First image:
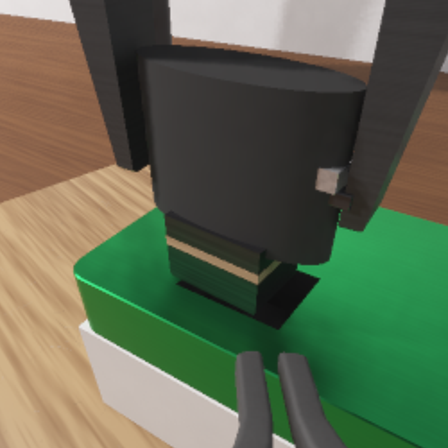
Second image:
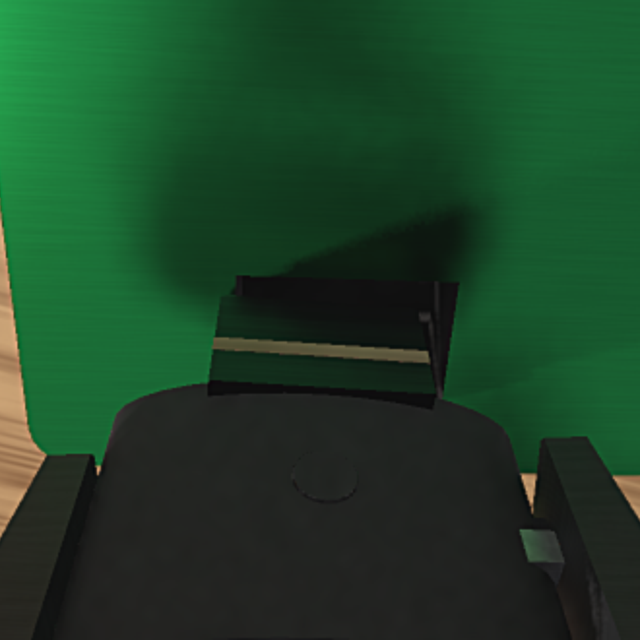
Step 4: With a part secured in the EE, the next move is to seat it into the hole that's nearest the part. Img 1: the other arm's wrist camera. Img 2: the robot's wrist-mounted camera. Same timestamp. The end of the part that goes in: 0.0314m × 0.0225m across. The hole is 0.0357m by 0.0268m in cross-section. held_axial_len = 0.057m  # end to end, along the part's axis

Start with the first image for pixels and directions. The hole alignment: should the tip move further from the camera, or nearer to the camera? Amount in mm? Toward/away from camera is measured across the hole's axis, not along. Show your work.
The first image: tip at [232, 276], hole at [248, 281]
The second image: tip at [313, 354], hole at [343, 347]
Let g be the gap along the axis, d the offset away from the first image's camera, and s the offset to the right in the first image
s ≈ -4.9 mm
In the first image it looks 1.3 mm out along the axis: 0.78 g + 0.63 d + 0.01 s = 1.3
In the second image it looks 0.9 mm out along the axis: 0.61 g - 0.73 d - 0.32 s = 0.9
Solving: g = 0.6 mm, d = 1.4 mm
=> 1.4 mm nearer
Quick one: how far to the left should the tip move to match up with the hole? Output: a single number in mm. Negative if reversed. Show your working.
Tip at [232, 276], hole at [248, 281]
Gap along the axis ≈ 0.6 mm
Pushed straight in, it lands at [232, 278]
Its miss has a component of 15.8 px to the left
Scale that way ≈ 3.26 px/mm
Offset = 15.8 / 3.26 = 4.8 mm
=> -4.8
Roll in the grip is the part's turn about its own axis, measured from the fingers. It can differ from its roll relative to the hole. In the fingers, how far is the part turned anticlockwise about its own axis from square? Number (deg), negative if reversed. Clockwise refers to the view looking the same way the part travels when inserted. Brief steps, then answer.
Across its tip, its midline runs from [195, 259] to [274, 295]
Square in the fingers, that would run from [192, 262] to [277, 291]
So it's rolled about 7° clockwise
=> -7
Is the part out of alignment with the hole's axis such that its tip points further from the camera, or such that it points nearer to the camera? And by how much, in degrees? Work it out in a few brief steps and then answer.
Tip at [232, 276]
50 mm back along its center line: [236, 101]
If it were straight, that would be at [236, 101]
The difference has a component of 0.0 px nearer to the camera
At about 1.54 px/mm, that's 0.0 / 1.54 = 0.0 mm
Its back end leans asin(0.0 / 50) = 0° that way
=> 0°
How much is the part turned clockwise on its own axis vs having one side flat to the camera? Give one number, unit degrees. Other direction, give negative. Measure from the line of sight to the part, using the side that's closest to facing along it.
35
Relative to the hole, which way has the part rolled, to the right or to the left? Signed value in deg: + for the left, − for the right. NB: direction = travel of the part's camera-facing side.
3
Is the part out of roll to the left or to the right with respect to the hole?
left
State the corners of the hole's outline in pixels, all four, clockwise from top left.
[175, 284], [224, 242], [321, 278], [278, 330]
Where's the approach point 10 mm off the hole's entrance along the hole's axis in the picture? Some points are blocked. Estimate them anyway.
[249, 254]
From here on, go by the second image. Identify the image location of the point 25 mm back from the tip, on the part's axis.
[315, 468]
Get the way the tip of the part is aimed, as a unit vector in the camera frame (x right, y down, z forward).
[-0.03, -0.43, 0.90]
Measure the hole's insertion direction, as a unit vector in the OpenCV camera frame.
[-0.03, -0.43, 0.90]
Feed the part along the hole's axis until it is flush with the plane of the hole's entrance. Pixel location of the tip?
[313, 352]
